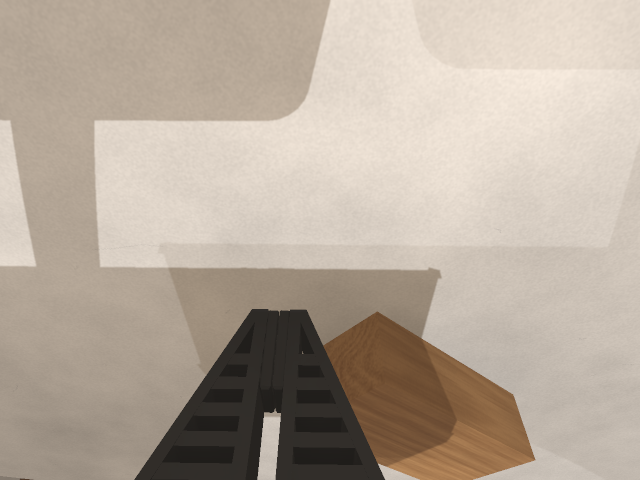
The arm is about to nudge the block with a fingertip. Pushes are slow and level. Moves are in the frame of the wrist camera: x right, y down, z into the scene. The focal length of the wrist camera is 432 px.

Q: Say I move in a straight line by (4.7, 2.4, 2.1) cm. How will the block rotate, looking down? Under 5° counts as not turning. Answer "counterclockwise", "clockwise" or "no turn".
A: clockwise

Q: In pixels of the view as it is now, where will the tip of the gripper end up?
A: (449, 392)

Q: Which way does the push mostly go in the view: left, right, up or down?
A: right

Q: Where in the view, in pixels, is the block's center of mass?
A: (414, 410)

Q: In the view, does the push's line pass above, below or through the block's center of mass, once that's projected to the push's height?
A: Above it

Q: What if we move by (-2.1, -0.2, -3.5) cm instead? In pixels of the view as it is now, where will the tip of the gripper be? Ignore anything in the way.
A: (130, 355)

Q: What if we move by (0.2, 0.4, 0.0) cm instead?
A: (289, 338)

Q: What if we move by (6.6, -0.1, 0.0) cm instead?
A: (557, 317)

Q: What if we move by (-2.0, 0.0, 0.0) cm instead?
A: (195, 323)

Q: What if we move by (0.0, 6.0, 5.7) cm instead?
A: (294, 454)
